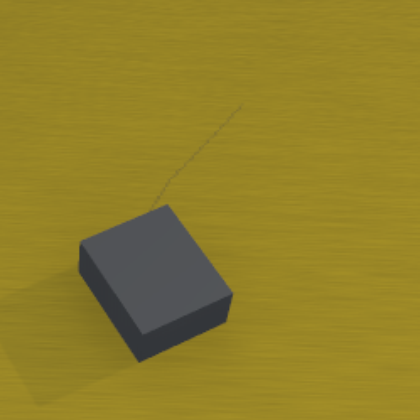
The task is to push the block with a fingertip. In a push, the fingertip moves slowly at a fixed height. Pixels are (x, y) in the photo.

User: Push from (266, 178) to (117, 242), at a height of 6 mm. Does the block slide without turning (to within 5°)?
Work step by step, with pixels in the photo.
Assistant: In the photo, it goes mostly left.
The center of mass is at (153, 282).
The push's line passes above the center of mass.
Pushing left, above the center of mass, turns it counterclockwise.
Answer: No.
